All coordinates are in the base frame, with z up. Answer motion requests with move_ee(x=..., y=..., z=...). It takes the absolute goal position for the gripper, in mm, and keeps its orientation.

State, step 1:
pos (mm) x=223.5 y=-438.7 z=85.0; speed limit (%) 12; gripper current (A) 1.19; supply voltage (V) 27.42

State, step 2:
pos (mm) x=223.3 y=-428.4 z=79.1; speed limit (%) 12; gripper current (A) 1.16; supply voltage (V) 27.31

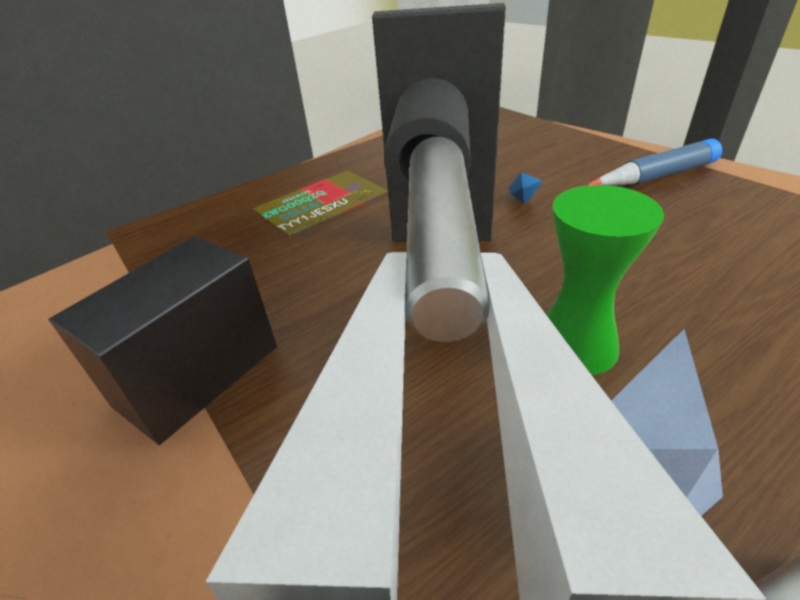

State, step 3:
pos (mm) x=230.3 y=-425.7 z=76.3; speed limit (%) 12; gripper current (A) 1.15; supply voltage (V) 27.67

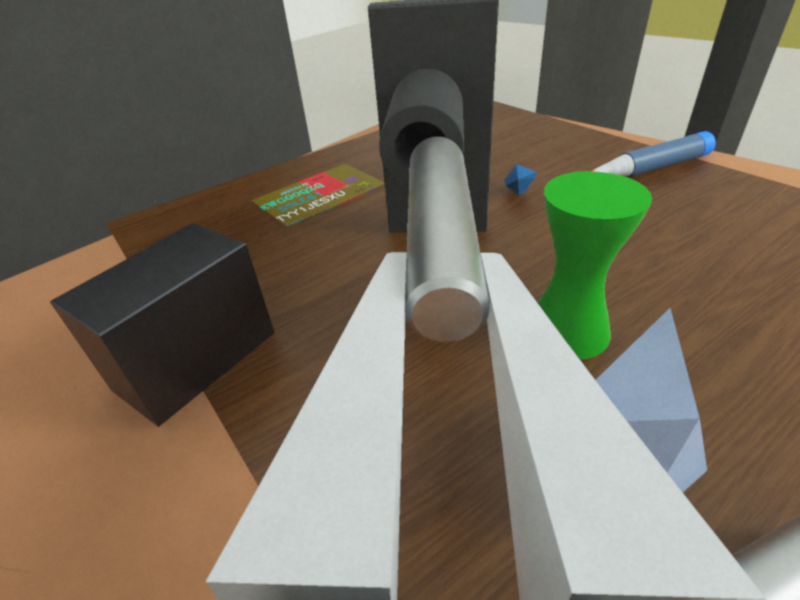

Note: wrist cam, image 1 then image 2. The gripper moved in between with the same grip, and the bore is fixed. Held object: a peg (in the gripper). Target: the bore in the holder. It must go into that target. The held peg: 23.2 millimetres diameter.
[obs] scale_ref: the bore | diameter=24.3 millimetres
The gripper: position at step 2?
x=223.3 y=-428.4 z=79.1
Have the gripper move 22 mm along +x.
move_ee(x=252.3, y=-425.7, z=76.3)
